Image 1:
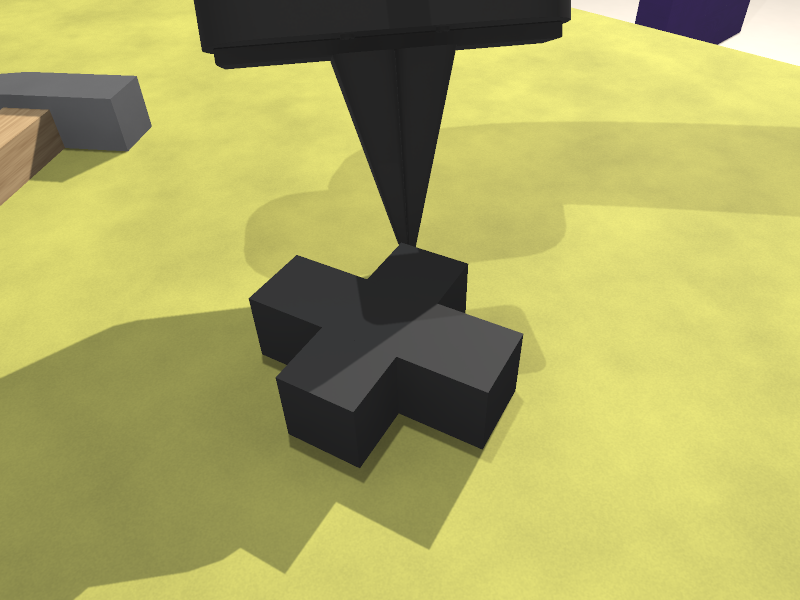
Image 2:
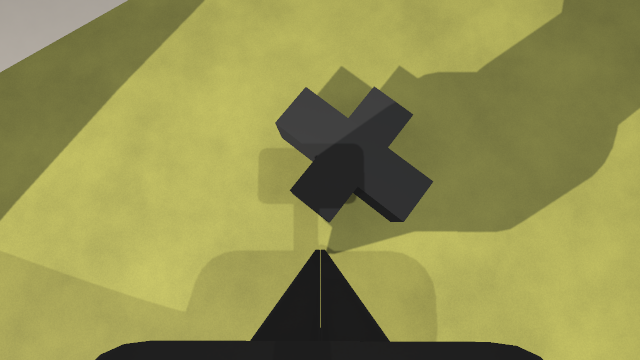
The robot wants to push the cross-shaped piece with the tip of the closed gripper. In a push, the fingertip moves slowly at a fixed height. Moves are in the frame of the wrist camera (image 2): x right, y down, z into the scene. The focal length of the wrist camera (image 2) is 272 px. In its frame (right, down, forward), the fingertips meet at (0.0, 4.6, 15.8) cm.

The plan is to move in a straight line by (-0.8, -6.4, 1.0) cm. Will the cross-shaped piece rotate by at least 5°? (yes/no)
yes
